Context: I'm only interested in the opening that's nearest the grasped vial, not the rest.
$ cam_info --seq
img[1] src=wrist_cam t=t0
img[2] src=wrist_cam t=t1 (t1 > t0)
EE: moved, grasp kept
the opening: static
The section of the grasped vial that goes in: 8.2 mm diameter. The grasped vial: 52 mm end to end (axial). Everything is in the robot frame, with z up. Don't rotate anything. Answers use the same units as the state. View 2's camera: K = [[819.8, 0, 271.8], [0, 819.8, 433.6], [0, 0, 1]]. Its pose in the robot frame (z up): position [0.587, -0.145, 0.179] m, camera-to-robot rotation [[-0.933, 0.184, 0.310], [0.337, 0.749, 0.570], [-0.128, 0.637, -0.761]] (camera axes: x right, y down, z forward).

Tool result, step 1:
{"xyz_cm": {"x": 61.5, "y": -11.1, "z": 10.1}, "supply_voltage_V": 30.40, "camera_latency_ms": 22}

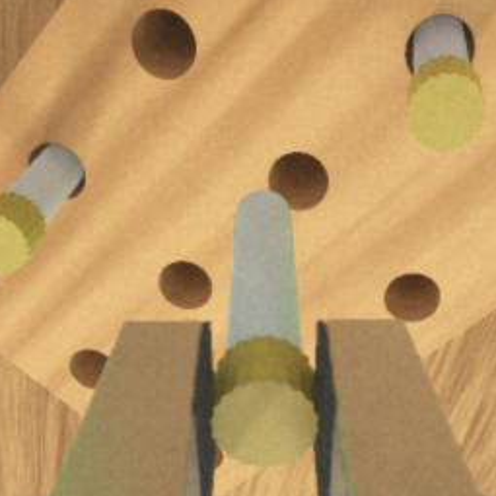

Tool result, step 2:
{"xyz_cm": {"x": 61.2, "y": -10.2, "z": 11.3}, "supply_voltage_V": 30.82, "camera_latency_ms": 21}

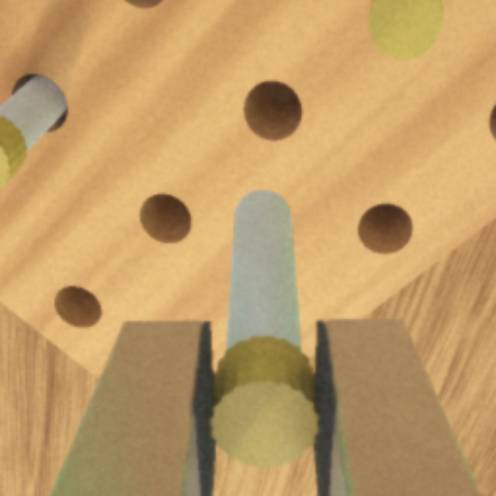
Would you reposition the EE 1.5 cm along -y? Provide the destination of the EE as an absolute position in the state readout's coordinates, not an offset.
{"x": 61.2, "y": -11.7, "z": 11.3}
